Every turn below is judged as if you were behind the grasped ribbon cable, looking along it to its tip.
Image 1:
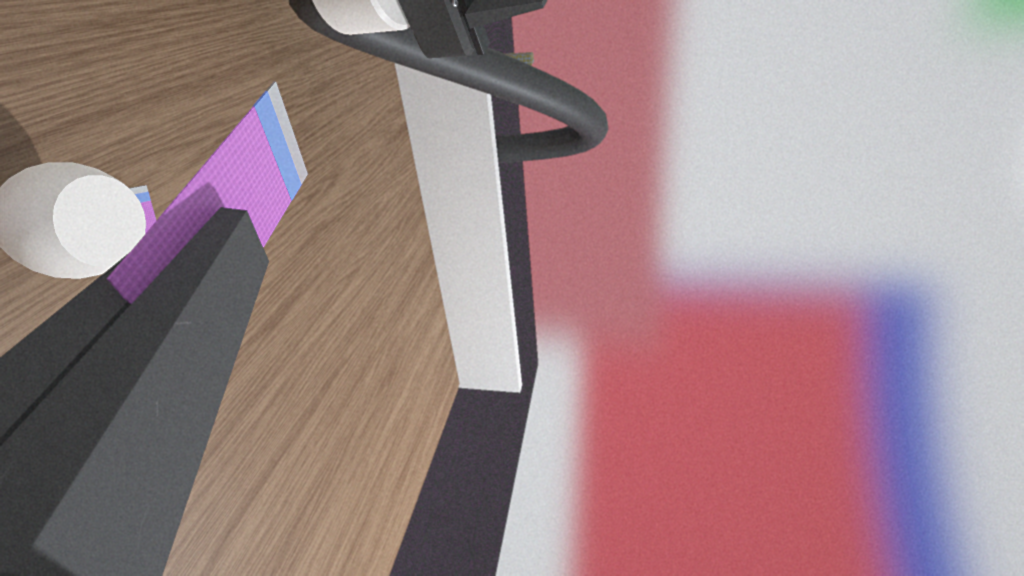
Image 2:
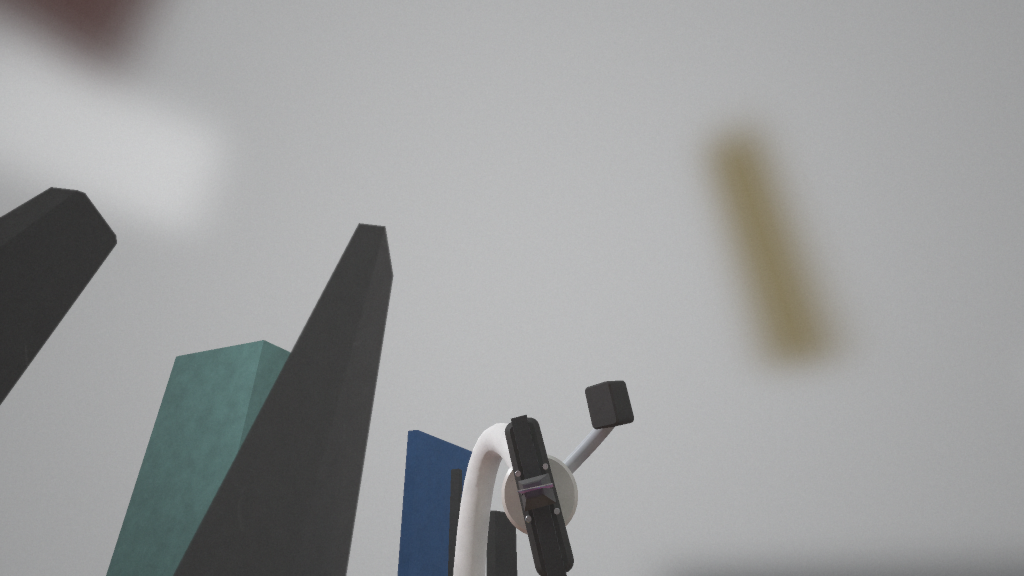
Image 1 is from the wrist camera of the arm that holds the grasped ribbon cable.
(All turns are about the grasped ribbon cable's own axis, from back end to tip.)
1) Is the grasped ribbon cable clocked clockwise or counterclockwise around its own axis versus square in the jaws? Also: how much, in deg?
counterclockwise, 2.7°
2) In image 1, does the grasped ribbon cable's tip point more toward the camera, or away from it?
away
